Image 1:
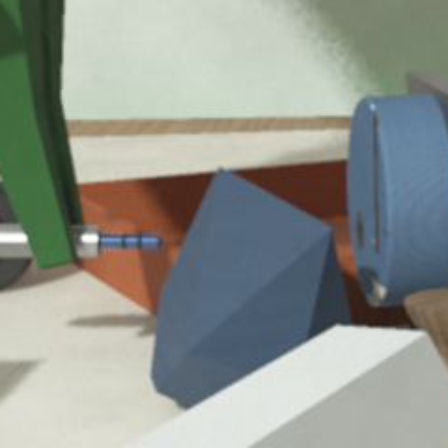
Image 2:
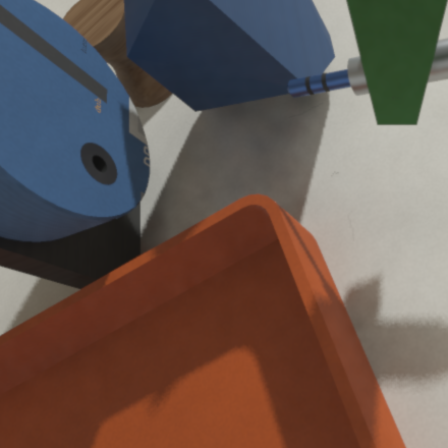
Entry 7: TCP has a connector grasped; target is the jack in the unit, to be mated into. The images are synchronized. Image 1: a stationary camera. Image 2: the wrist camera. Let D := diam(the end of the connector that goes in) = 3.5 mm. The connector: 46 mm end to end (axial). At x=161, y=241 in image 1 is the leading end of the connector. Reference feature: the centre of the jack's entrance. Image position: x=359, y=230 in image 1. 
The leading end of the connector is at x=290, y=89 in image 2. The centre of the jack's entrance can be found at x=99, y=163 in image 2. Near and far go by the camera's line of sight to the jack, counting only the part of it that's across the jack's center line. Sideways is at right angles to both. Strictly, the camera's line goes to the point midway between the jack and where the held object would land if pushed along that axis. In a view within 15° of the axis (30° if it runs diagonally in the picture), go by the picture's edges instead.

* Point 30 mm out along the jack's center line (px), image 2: x=220, y=118
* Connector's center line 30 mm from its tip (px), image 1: x=28, y=240
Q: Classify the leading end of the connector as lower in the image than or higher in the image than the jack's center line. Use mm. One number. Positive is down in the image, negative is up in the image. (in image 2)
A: 0
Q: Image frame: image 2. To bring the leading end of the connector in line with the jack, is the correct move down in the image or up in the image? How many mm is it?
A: 0 mm
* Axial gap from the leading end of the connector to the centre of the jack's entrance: 47 mm
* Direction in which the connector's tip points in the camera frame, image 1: [0.99, 0.01, 0.13]
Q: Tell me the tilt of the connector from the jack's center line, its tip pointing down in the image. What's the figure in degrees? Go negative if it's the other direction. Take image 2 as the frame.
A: -8
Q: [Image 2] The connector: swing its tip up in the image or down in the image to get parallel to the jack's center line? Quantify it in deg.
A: Down, 8°
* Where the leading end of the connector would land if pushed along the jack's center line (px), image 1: x=359, y=228
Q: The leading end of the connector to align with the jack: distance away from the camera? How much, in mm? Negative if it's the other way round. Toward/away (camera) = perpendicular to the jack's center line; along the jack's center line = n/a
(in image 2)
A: 0
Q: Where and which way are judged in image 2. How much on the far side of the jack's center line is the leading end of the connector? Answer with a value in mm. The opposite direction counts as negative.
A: 0
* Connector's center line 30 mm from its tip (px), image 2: x=433, y=61
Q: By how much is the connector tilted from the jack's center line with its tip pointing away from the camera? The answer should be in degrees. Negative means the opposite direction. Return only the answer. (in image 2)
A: 11
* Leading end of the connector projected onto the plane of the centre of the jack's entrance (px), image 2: x=97, y=162
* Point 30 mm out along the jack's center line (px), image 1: x=233, y=239
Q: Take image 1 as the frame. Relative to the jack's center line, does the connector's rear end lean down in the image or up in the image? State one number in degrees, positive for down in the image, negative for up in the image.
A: -4
